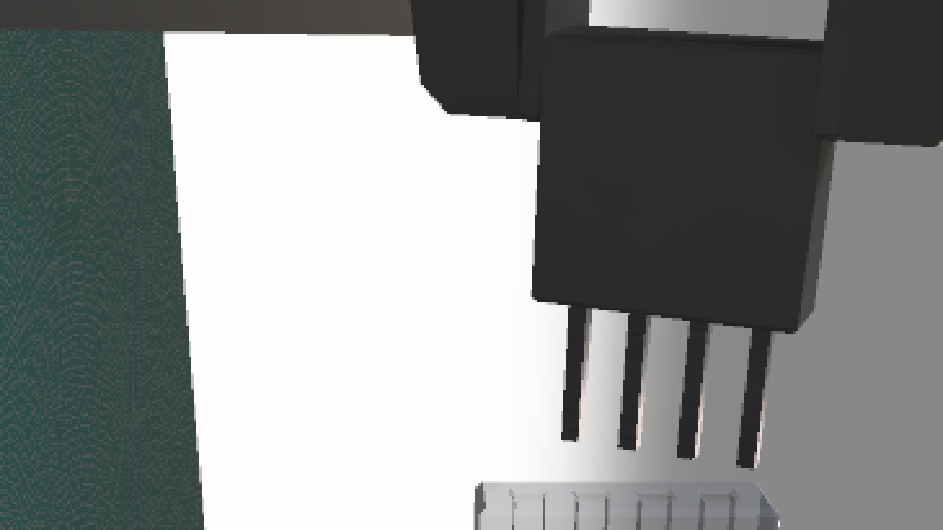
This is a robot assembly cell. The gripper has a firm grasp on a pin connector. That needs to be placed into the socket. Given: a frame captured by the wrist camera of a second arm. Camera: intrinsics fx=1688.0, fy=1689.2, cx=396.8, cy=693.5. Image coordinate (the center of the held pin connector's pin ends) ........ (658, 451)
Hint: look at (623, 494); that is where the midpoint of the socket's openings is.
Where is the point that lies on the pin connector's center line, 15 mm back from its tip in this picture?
(682, 187)
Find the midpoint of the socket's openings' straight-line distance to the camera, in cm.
9.5 cm
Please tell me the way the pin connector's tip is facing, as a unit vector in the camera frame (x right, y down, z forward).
[-0.01, 0.88, 0.47]
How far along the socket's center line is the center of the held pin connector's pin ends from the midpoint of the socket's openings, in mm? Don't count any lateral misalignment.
1 mm
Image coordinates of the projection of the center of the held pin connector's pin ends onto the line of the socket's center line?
(624, 476)
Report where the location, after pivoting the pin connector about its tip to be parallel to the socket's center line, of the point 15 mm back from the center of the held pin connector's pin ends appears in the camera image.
(674, 183)
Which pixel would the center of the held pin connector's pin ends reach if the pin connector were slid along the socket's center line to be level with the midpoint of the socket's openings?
(657, 468)
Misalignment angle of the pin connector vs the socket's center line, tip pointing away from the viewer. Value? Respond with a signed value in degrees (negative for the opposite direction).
5
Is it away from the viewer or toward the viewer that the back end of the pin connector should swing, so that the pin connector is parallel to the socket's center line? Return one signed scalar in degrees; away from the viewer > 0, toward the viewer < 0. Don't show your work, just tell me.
5
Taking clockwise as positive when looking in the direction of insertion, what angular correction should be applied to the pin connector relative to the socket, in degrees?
-23°
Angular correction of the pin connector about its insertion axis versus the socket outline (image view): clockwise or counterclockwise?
counterclockwise
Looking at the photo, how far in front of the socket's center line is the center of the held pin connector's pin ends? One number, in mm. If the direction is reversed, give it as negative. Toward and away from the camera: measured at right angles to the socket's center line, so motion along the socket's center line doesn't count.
-6
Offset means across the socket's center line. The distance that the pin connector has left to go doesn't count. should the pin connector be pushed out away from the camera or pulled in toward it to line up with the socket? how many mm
pulled in toward the camera, 6 mm
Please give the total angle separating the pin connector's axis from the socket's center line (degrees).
5
